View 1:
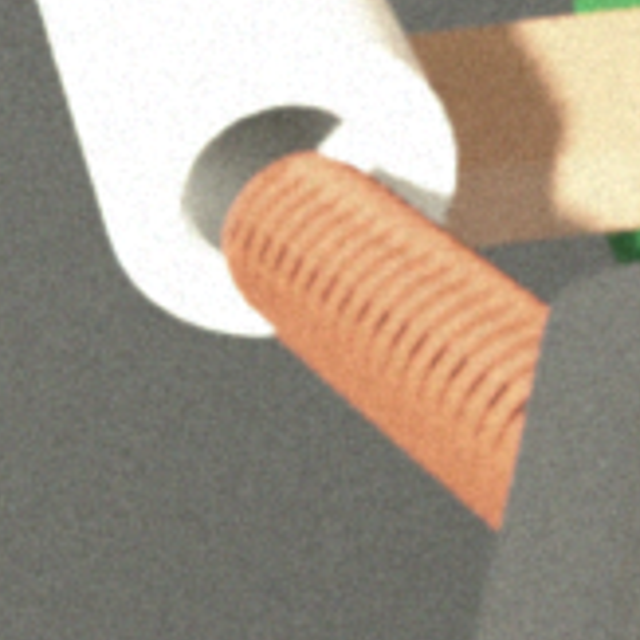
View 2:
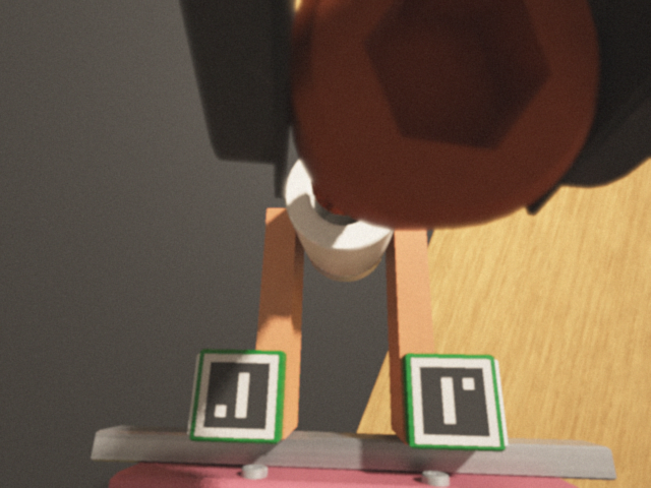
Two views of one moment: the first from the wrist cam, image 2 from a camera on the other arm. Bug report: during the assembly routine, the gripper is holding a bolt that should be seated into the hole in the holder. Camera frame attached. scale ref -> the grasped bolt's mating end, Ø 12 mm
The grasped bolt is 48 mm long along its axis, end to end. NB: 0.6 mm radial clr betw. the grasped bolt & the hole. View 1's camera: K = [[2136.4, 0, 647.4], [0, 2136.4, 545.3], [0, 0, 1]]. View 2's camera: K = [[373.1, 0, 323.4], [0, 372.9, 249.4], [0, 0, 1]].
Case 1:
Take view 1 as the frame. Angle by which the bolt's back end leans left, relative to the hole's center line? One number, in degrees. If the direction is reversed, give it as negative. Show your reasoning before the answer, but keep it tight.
Tip at (301, 235)
20 mm back along its center line: (462, 366)
If it were straight, that would be at (381, 432)
The difference has a component of 100.2 px right
At about 17.03 px/mm, that's 100.2 / 17.03 = 5.9 mm
Its back end leans asin(5.9 / 20) = 17° that way, so its tip points left
So: -17

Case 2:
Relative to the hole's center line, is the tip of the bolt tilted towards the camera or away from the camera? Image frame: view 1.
away

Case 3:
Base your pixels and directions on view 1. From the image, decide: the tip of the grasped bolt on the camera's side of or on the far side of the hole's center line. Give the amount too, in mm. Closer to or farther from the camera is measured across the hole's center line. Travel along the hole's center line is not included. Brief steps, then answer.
View 1: tip at (301, 235), hole at (288, 196)
View 2: tip at (342, 183), hole at (343, 192)
Let g be the gap along the axis, d the offset away from view 1's camera, and s the offset to the right in view 1
s ≈ -0.2 mm
In view 1 it looks 2.6 mm out along the axis: 0.6 g + 0.8 d = 2.6
In view 2 it looks -0.3 mm across the axis (right is positive): -0.98 d + 0.2 s = -0.3
Solving: g = 4.0 mm, d = 0.3 mm
So: 0.3 mm to the far side
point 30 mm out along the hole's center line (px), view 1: (409, 495)
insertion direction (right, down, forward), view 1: [-0.34, -0.68, 0.65]
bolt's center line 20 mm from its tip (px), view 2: (362, 161)
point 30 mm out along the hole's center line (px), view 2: (341, 92)
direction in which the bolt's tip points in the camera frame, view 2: [-0.08, -0.04, 1.00]
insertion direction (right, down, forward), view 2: [0.06, 0.23, 0.97]
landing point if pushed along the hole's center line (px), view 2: (342, 191)
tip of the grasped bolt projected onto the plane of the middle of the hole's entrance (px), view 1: (287, 200)
